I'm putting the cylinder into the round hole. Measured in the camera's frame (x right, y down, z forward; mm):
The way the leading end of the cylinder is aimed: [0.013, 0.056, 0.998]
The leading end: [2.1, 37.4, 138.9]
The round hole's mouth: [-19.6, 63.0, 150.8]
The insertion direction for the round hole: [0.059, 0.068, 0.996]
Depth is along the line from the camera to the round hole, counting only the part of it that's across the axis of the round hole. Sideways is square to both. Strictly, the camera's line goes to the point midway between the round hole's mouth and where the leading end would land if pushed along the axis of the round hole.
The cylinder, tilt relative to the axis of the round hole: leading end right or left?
left
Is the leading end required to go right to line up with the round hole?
no
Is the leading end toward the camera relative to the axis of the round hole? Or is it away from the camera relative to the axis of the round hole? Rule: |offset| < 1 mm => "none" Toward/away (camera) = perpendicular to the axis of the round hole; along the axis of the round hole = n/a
toward
